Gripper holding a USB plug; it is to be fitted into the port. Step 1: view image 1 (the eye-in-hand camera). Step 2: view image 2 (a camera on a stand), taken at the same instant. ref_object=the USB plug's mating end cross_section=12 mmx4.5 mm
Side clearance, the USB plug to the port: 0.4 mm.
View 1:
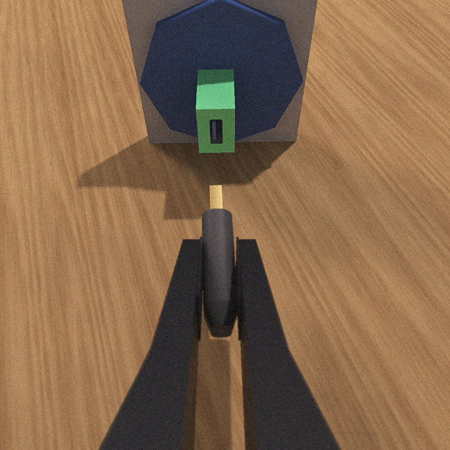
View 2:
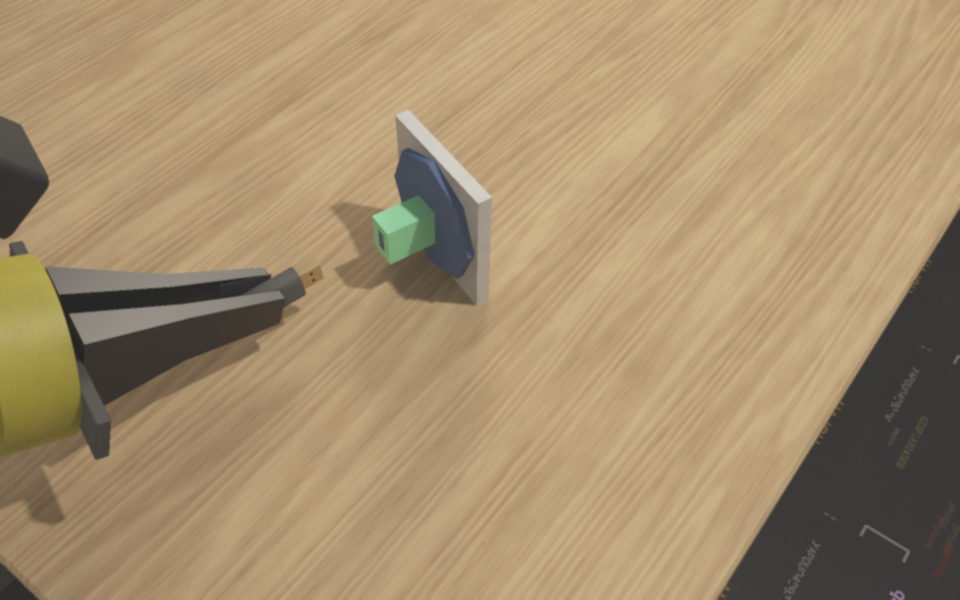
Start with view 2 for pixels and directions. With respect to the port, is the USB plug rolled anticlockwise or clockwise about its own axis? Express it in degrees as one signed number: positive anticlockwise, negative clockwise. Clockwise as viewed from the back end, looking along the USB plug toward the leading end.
-1.2
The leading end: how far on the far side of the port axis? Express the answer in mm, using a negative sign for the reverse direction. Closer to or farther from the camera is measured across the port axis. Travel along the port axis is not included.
-0.2
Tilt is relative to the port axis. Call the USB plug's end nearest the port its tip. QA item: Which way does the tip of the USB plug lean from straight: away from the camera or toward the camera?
The tip leans 3.0° toward the camera.
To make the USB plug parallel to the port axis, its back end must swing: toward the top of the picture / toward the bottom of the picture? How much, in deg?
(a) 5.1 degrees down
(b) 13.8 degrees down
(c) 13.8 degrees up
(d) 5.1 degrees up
d
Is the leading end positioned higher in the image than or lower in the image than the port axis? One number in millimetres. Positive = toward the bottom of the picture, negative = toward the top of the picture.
-0.2
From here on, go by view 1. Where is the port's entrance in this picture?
(216, 131)
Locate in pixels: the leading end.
(215, 195)
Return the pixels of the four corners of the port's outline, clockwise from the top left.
(209, 119), (222, 119), (222, 143), (210, 143)
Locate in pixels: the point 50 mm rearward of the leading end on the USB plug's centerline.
(221, 327)
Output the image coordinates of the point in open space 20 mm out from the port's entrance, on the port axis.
(216, 165)
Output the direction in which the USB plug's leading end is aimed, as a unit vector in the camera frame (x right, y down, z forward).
[-0.04, -0.84, 0.54]
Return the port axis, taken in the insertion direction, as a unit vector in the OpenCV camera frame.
[-0.01, -0.78, 0.62]
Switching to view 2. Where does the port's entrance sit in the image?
(381, 240)
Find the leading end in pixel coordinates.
(319, 268)
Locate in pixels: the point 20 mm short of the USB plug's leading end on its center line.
(285, 288)
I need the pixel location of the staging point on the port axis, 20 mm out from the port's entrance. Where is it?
(347, 256)
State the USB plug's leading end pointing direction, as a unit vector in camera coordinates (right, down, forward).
[0.81, -0.51, 0.30]
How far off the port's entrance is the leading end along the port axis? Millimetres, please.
35.8 mm
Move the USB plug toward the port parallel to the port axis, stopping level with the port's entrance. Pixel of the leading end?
(381, 240)
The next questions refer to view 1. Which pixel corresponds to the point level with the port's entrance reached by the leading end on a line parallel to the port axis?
(216, 131)
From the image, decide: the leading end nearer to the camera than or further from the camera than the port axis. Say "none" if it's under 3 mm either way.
none
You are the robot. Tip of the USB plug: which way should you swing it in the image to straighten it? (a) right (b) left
a
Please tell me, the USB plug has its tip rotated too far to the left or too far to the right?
Too far to the left.
